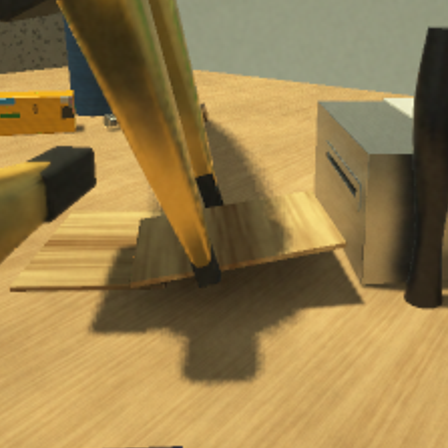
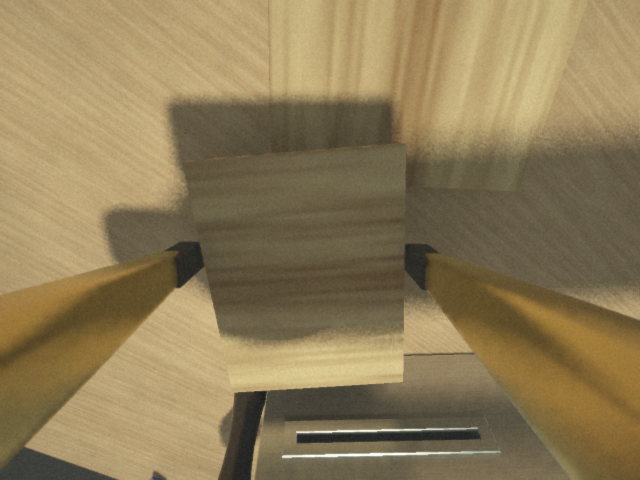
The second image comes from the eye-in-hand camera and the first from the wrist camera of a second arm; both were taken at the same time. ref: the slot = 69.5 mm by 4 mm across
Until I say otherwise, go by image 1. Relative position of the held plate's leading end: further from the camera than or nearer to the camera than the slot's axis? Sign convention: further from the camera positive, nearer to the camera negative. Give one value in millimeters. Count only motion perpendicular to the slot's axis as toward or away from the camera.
-20
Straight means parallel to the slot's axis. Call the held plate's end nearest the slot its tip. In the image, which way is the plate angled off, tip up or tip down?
Tip up
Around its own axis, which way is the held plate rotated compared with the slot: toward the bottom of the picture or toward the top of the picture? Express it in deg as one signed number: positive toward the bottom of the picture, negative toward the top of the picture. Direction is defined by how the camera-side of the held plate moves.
0
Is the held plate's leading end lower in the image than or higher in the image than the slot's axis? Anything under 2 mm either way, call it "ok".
lower
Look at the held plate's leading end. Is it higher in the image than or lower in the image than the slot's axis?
lower
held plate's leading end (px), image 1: (327, 215)
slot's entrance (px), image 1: (339, 171)
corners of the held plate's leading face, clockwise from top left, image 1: (311, 190), (346, 241), (346, 246), (312, 194)
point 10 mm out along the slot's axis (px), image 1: (321, 171)
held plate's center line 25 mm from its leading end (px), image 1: (277, 224)
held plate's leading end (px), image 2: (317, 385)
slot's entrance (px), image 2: (387, 435)
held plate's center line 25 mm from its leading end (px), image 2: (311, 333)
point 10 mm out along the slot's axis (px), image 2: (389, 418)
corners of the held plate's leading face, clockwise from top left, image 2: (235, 388), (400, 378), (401, 382), (233, 392)
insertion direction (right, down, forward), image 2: [0.02, 0.88, 0.48]
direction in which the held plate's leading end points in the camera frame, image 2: [0.08, 0.93, 0.36]
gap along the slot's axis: 12 mm
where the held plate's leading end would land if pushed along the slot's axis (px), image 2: (317, 404)
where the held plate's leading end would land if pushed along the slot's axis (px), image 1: (350, 214)
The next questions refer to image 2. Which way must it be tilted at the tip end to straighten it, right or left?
left
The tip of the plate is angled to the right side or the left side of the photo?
It is angled to the right side.
